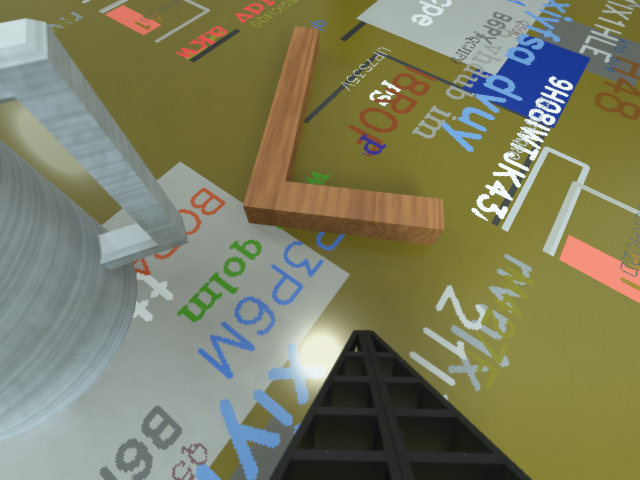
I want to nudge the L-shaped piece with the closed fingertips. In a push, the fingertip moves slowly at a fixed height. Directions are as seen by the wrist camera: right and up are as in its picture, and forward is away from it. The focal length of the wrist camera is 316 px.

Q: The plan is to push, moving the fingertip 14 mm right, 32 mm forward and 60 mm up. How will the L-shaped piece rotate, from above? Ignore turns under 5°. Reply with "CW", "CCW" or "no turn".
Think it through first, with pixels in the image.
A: The push goes from (362, 336) to (382, 187).
In the image, it goes mostly up.
The center of mass is at (310, 142).
The push's line passes right of the center of mass.
Pushing up, right of the center of mass, turns it counterclockwise.
Answer: CCW
